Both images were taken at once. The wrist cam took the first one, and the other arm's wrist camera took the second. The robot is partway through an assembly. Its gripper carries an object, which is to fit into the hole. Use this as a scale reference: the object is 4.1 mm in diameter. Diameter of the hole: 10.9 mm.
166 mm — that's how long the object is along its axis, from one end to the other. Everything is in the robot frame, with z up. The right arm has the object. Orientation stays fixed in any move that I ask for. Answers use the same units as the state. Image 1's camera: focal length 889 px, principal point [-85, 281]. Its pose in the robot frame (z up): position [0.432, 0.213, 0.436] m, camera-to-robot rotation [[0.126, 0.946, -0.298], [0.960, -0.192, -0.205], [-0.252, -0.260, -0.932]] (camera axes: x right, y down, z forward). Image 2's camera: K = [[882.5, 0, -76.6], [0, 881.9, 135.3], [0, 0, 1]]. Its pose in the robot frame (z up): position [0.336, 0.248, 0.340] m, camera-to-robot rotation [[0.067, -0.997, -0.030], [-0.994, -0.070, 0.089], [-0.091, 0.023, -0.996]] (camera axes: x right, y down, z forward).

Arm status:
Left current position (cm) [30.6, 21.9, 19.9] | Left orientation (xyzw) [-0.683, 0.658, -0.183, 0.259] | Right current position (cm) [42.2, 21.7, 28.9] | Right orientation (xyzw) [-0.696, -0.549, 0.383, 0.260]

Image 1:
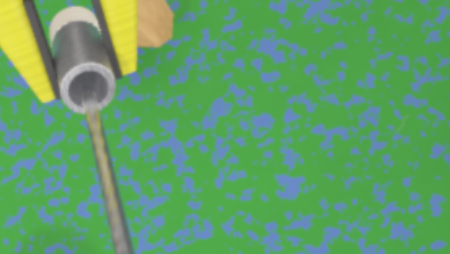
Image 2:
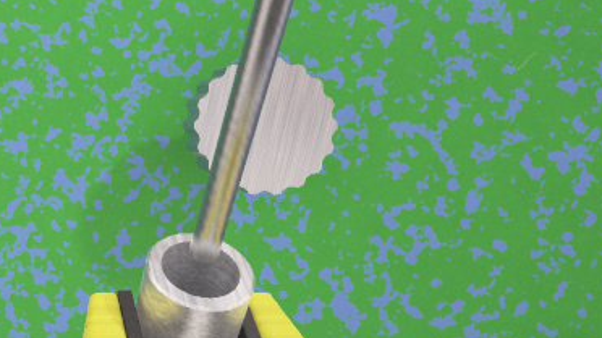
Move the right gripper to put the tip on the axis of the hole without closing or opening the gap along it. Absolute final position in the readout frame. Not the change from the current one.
[42.1, 21.7, 29.0]
